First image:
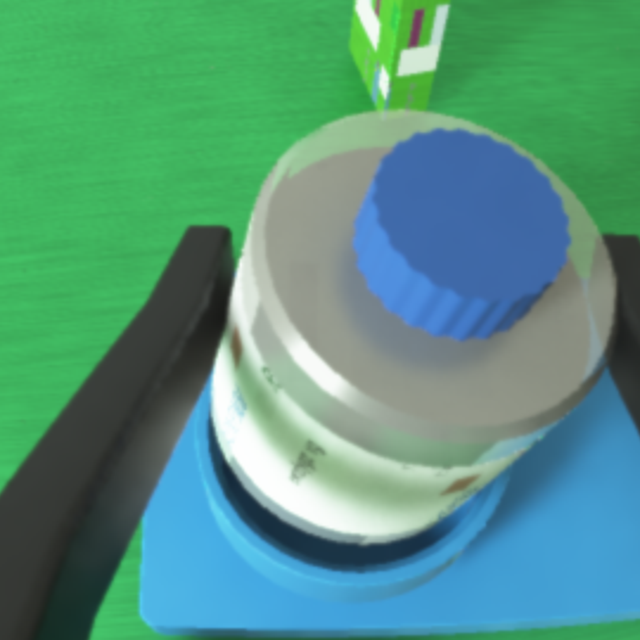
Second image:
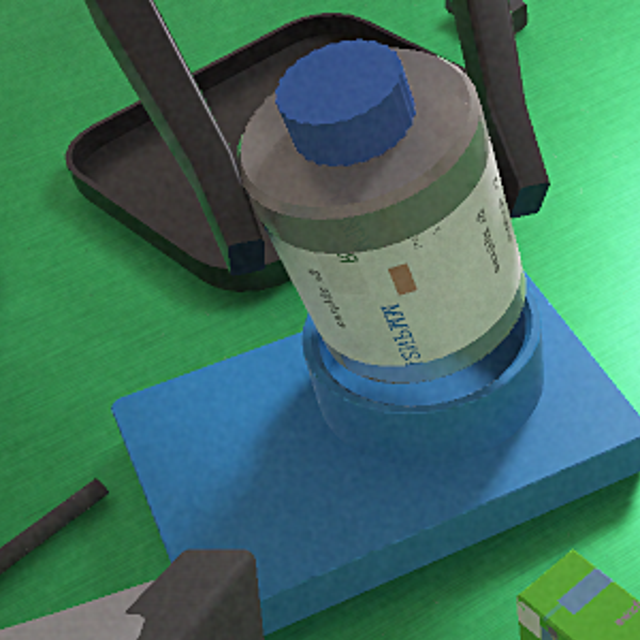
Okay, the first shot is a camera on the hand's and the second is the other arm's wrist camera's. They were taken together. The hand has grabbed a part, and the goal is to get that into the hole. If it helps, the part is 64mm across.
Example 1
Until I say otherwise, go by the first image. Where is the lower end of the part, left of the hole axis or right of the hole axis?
Left

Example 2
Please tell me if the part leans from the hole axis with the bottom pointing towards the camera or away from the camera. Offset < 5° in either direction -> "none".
none

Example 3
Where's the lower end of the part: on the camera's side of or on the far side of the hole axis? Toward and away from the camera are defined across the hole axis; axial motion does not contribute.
Far side

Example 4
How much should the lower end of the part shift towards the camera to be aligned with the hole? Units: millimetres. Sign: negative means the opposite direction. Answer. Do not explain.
1.3

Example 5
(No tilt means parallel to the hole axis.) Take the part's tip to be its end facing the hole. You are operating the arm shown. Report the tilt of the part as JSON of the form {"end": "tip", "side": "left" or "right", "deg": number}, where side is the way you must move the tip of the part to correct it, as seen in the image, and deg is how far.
{"end": "tip", "side": "right", "deg": 9}
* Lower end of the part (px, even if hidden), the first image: (353, 406)
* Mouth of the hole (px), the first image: (356, 427)
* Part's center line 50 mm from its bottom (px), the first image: (421, 297)
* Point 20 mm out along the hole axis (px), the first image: (364, 393)
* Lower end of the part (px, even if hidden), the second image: (424, 305)
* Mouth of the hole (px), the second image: (421, 325)
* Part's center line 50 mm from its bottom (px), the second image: (372, 171)
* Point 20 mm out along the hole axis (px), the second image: (413, 273)
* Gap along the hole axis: 8.5 mm
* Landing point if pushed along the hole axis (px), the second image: (427, 326)
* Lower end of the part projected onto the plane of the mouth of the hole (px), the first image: (351, 420)
